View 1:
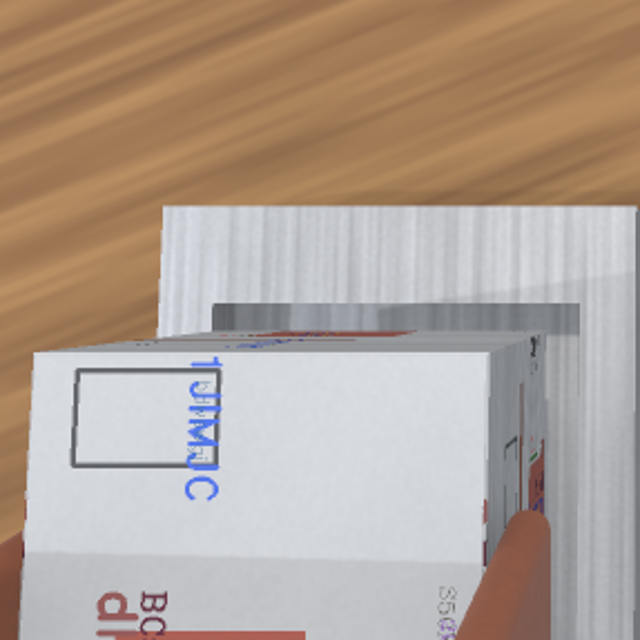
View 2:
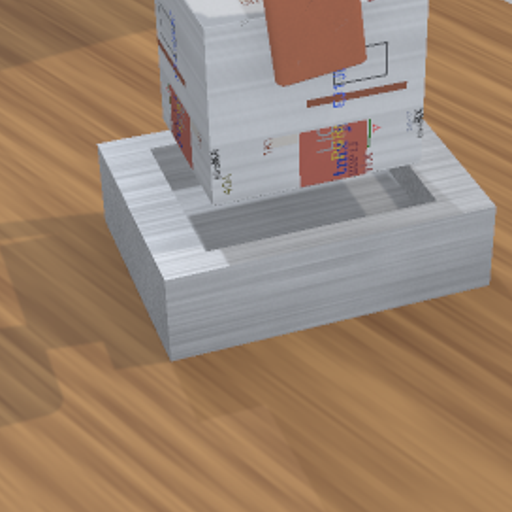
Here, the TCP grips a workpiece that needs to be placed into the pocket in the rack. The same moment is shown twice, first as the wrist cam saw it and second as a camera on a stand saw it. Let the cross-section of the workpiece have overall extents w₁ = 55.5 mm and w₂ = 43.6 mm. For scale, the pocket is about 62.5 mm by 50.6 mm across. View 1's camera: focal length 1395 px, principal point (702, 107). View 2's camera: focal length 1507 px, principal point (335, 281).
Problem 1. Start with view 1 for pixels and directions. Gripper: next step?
It's lined up and straight, so guide it straight in.

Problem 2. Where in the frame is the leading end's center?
(372, 551)

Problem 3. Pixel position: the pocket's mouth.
(390, 536)

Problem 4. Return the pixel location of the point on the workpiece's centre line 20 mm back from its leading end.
(330, 586)

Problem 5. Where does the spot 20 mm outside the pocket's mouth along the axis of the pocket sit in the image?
(353, 567)

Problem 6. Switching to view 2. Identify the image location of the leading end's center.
(289, 141)

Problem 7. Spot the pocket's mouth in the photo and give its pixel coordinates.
(289, 174)

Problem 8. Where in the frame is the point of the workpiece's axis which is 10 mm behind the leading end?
(288, 107)

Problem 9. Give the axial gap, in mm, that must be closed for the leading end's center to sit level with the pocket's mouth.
10.3 mm

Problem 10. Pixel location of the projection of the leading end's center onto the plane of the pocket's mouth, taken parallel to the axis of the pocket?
(289, 174)

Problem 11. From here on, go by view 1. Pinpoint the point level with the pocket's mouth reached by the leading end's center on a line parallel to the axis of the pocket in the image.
(390, 536)

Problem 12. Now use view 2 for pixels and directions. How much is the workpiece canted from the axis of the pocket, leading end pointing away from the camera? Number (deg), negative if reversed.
0
